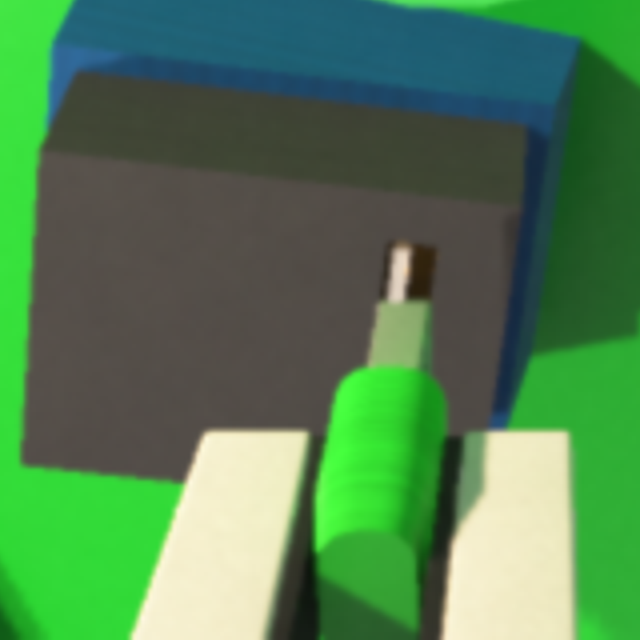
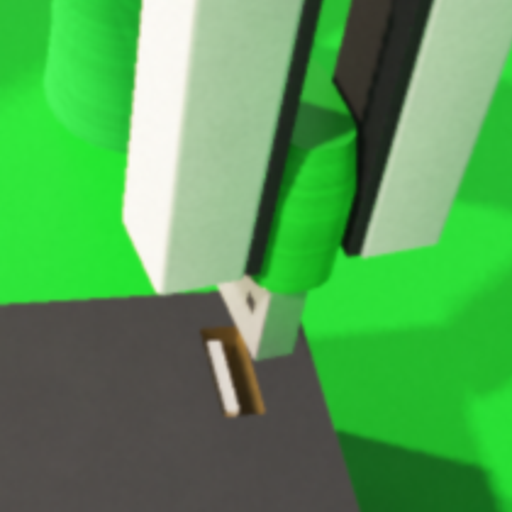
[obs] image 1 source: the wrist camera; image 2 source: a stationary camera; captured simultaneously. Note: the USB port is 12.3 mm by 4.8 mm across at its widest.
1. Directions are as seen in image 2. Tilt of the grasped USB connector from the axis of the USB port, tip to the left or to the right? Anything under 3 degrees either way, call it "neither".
neither
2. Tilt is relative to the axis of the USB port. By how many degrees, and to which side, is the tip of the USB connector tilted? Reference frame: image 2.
1.6° to the right
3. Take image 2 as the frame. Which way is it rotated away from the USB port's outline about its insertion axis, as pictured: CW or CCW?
CCW
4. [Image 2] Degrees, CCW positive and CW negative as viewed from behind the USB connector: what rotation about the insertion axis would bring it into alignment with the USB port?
-8.2°
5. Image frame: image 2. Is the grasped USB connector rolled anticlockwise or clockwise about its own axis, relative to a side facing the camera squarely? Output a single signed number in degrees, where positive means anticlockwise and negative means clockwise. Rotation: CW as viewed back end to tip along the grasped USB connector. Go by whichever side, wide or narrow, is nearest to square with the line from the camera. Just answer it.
+31.2
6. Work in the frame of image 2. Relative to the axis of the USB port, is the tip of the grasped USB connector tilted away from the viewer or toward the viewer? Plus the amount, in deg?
1.4 degrees toward
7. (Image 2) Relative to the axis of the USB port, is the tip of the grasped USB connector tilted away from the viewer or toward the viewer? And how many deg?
1.4 degrees toward
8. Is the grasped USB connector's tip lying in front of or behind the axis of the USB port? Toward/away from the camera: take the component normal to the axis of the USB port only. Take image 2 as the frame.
behind
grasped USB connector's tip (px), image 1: (406, 357)
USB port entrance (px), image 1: (405, 299)
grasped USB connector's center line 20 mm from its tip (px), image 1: (383, 508)
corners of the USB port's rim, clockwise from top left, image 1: (386, 240), (438, 246), (423, 356), (373, 350)
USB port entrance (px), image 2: (232, 370)
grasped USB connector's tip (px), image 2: (253, 316)
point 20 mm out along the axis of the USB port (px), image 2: (265, 248)
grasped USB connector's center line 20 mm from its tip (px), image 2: (284, 180)
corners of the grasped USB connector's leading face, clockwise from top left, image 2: (213, 279), (252, 272), (293, 354), (254, 362)
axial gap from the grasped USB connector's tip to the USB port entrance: 8.8 mm
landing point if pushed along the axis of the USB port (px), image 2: (238, 367)
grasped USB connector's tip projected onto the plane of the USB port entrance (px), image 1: (414, 297)
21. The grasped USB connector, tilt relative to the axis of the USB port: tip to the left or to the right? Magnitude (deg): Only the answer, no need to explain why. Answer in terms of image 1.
0.8 degrees right
